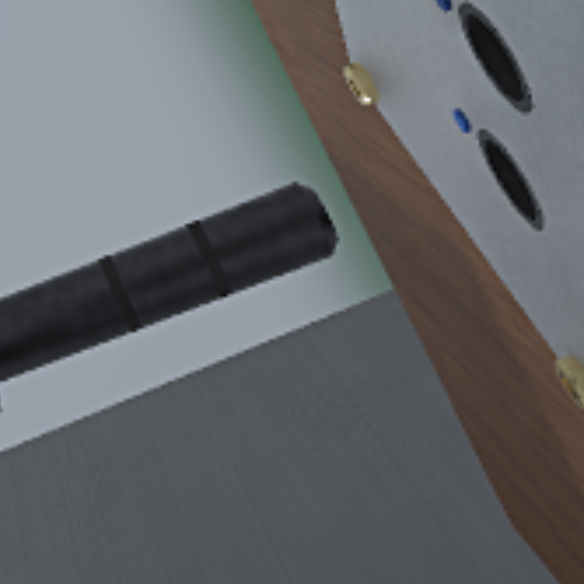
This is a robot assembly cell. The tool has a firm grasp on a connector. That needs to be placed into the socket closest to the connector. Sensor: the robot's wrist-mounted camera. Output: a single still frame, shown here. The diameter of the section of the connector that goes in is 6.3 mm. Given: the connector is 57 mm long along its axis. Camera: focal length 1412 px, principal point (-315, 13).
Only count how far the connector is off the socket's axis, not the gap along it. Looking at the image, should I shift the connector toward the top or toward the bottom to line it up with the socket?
Shift it toward the bottom of the image.
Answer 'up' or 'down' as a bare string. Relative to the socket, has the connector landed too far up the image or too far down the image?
up
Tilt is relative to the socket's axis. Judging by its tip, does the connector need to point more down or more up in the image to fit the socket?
up
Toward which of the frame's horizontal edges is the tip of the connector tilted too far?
Toward the bottom edge
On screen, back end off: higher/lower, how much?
Higher, 2.1°
